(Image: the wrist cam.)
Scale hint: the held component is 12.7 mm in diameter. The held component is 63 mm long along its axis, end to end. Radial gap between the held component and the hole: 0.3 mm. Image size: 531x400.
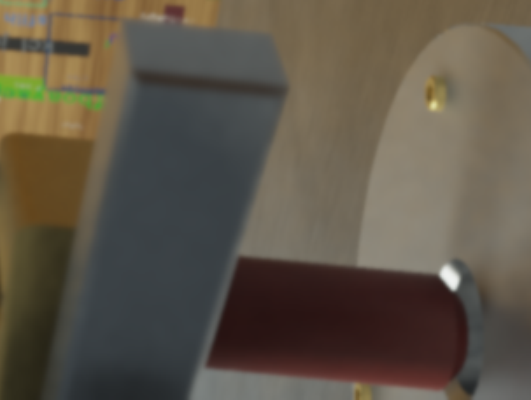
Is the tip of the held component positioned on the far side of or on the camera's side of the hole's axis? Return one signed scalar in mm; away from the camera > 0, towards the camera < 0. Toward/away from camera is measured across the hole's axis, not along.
0.2
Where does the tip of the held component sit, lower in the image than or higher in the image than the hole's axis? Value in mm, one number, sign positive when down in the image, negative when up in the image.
0.1
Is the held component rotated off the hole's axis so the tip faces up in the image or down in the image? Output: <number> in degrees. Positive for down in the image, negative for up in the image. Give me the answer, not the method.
0
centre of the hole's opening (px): (456, 332)
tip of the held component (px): (454, 333)
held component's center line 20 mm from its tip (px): (276, 316)
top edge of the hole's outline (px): (455, 271)
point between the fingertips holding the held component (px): (26, 256)
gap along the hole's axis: 0.2 mm
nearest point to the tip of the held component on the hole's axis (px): (455, 332)
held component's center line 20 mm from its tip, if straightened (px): (276, 317)
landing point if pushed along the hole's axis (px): (456, 333)
